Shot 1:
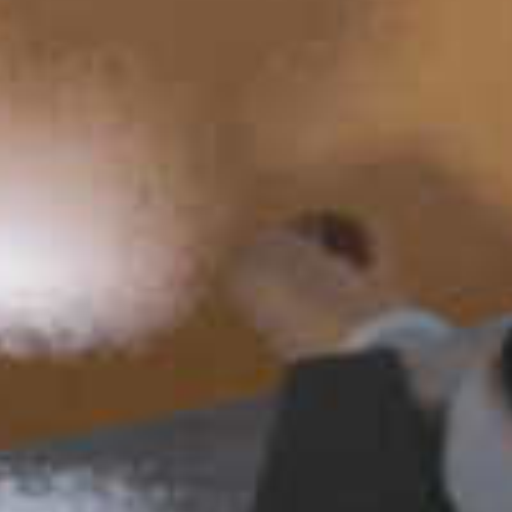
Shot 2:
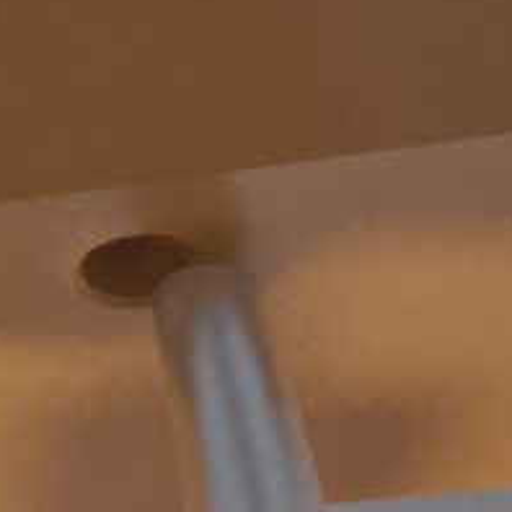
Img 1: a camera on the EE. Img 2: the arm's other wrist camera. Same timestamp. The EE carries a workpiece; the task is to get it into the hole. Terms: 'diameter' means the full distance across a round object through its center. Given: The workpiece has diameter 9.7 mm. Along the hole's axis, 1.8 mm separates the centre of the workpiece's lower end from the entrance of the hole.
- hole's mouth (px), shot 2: [139, 272]
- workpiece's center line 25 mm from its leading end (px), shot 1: [332, 320]
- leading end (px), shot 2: [206, 290]

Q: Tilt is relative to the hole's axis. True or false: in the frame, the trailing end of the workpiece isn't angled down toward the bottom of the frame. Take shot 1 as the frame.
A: False

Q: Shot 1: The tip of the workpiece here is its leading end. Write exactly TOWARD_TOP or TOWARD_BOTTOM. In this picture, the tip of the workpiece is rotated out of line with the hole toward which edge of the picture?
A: TOWARD_TOP
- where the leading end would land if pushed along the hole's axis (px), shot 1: [268, 267]
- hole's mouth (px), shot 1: [323, 261]
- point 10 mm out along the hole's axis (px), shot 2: [162, 387]

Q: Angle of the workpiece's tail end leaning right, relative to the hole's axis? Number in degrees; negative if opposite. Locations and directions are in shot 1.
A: +3.1

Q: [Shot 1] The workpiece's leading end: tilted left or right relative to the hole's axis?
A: left
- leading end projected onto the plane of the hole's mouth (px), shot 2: [201, 271]
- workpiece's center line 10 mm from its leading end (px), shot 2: [231, 403]
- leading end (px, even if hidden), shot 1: [271, 269]
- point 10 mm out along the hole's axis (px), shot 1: [342, 271]
